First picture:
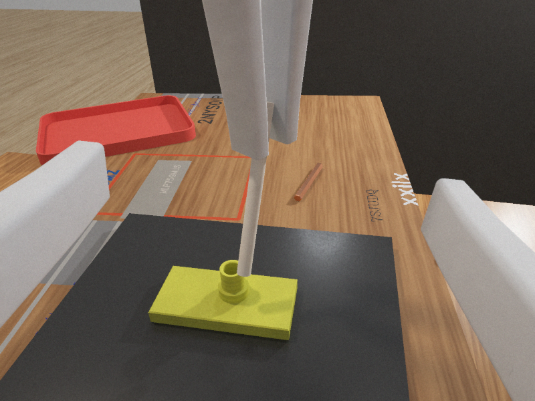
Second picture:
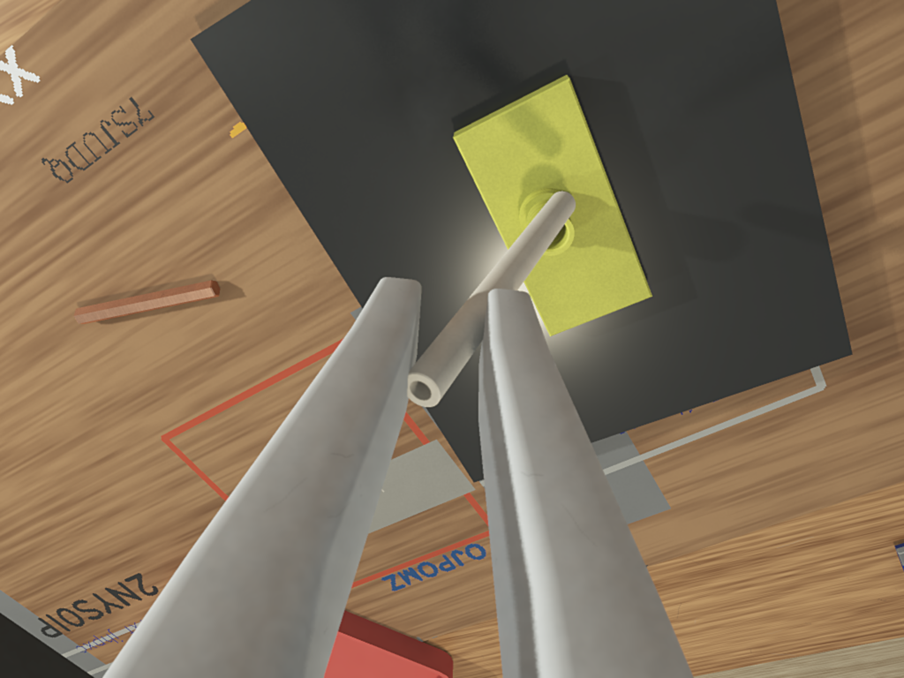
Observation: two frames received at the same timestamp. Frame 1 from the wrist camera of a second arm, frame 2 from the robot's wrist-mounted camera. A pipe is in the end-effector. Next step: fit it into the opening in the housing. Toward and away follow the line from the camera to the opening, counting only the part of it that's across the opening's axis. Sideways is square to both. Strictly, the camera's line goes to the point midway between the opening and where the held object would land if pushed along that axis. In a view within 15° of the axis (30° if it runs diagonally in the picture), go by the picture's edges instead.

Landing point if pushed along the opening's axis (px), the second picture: (561, 200)
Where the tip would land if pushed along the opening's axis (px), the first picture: (244, 278)
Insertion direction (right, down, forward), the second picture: [0.05, -0.50, 0.86]
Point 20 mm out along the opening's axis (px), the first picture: (229, 239)
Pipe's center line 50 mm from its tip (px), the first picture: (256, 181)
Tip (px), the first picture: (243, 273)
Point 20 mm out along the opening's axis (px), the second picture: (558, 261)
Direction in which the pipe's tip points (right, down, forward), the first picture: [-0.14, 0.96, 0.23]

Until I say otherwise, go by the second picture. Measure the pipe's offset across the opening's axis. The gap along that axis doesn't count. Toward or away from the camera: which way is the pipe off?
Toward the camera

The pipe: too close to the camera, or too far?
Too close
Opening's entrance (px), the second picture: (551, 234)

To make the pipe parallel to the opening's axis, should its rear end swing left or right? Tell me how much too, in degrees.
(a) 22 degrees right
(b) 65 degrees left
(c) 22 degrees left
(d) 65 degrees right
a
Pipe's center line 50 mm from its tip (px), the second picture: (500, 286)
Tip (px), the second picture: (562, 203)
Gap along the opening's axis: 3 mm
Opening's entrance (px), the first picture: (231, 268)

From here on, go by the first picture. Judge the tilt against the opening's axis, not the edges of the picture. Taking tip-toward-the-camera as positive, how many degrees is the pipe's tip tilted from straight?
19 degrees

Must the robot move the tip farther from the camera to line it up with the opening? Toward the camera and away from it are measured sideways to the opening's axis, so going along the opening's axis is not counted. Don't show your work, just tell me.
Yes
